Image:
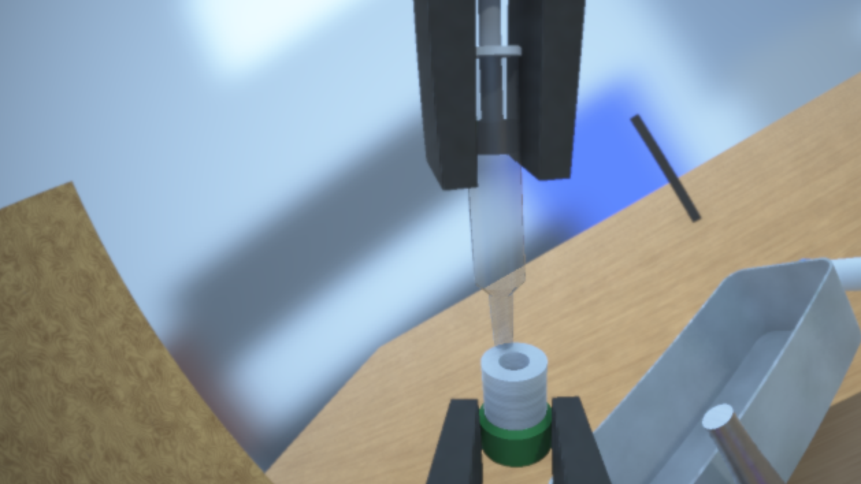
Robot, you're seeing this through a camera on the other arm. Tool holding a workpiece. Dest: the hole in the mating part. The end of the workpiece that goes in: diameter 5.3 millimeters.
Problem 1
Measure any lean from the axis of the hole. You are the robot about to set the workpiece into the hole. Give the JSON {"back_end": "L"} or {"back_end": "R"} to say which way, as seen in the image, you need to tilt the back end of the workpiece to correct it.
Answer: {"back_end": "R"}
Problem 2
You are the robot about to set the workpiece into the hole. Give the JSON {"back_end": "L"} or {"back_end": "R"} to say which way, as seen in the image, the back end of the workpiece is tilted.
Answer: {"back_end": "L"}
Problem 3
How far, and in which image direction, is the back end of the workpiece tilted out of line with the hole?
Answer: 1.7° to the left
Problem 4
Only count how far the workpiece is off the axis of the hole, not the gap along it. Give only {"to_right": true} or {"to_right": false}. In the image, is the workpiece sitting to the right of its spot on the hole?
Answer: {"to_right": false}
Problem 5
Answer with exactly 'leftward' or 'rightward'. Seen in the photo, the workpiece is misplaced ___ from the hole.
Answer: leftward
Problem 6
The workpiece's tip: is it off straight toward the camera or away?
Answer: Toward, by 3.7°.
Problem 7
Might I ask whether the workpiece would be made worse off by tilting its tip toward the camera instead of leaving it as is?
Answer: Yes
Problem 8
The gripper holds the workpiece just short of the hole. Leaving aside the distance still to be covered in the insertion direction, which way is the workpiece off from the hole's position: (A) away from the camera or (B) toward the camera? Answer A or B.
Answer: A
